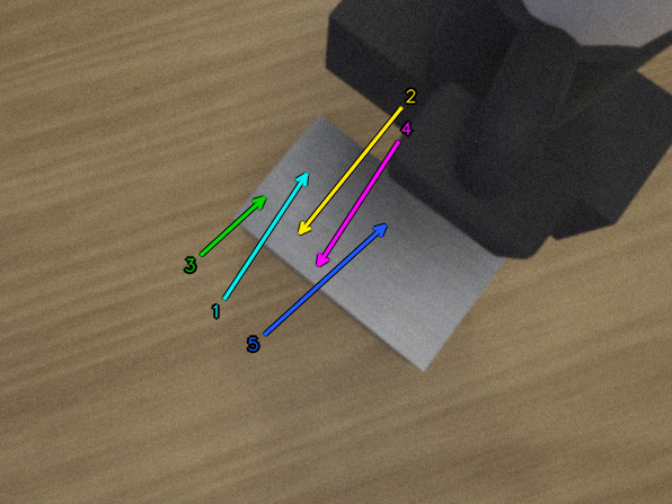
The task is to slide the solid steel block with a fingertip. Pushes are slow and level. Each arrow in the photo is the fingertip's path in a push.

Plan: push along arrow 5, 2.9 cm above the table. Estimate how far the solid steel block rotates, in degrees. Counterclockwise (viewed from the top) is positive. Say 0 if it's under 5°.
0
